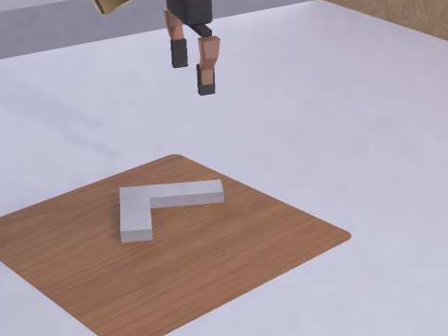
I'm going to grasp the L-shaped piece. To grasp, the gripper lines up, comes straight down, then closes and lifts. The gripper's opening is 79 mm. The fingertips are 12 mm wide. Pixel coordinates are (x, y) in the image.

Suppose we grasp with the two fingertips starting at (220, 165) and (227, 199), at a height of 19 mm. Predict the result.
The fingers miss it, and close on air.
